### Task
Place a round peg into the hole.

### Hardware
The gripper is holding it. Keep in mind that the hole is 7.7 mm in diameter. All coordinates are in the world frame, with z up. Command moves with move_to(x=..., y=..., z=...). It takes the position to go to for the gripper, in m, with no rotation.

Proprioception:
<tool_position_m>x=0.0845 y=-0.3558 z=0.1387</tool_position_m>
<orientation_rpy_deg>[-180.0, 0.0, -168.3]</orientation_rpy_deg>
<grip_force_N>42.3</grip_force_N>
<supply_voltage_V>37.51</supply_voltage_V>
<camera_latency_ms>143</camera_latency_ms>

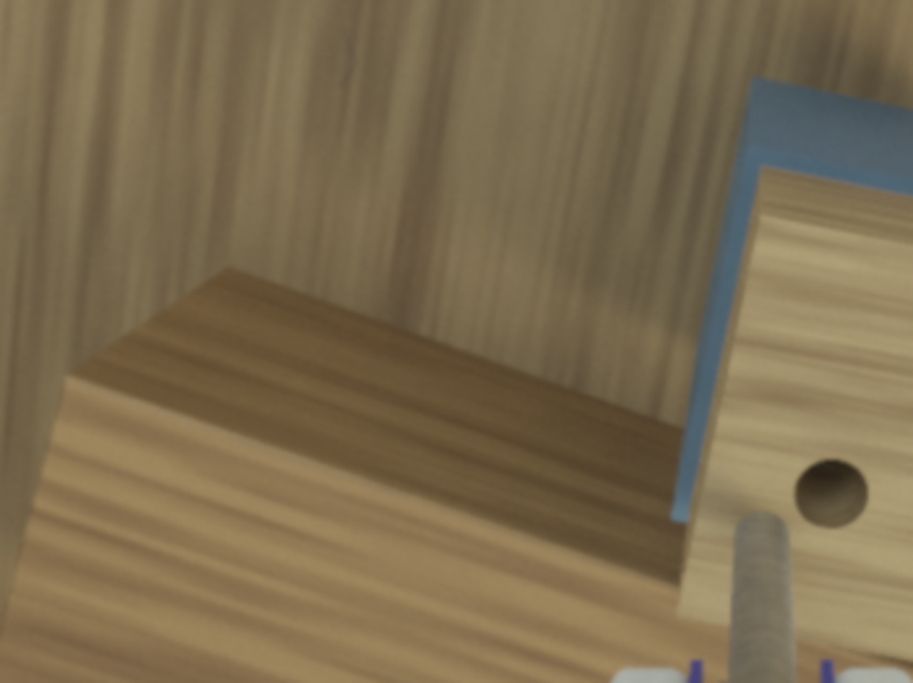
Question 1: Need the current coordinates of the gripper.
x=0.0845 y=-0.3558 z=0.1387
